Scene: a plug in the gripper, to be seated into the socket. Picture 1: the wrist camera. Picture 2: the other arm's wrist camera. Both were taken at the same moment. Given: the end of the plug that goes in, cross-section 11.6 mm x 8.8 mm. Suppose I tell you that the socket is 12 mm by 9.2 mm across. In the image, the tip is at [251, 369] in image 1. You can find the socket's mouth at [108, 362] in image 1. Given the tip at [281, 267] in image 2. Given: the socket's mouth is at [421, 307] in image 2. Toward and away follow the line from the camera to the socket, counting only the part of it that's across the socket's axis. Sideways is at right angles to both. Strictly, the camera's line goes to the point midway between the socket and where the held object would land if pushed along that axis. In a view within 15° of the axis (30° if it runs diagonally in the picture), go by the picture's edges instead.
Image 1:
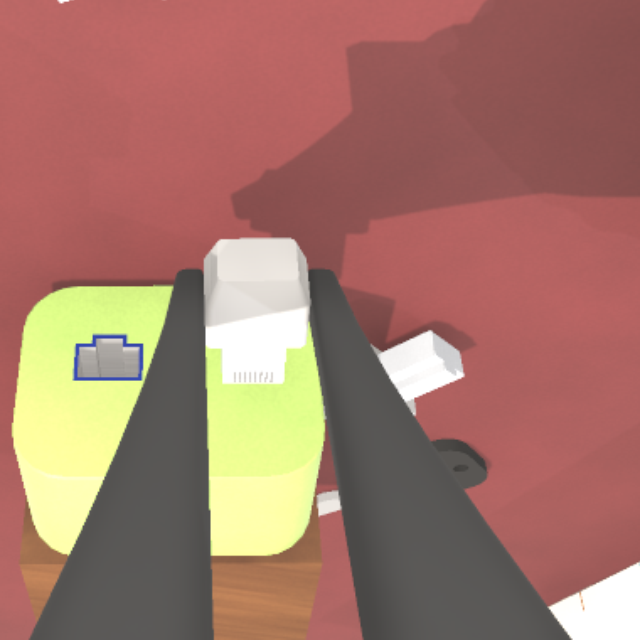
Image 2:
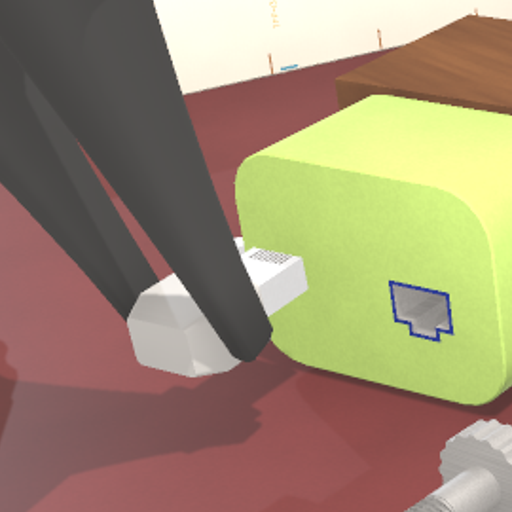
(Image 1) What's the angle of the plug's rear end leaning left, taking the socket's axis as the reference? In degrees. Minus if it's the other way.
0.6
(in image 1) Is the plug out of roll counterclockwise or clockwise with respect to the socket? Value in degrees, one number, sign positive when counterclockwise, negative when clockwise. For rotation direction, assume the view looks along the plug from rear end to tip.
0.0
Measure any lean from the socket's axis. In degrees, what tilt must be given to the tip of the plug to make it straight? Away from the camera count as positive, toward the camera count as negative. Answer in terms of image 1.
+2.5°
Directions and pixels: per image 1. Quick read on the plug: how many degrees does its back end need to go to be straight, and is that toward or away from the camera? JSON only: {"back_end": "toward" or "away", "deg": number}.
{"back_end": "toward", "deg": 2.5}
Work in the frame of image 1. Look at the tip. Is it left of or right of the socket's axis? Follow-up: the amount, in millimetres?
28.0 mm right
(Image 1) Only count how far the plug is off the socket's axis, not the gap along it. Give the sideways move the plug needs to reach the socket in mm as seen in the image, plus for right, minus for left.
-28.0 mm
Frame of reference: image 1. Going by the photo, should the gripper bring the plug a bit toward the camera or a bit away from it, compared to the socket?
A bit away from the camera, 5.3 mm.
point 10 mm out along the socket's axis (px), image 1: [105, 333]
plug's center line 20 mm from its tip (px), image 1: [255, 304]
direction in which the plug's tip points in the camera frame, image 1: [0.02, 0.67, 0.75]
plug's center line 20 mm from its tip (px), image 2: [209, 315]
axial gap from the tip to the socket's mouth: 4.8 mm
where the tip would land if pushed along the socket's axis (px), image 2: [298, 257]
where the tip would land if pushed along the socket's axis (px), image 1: [250, 382]
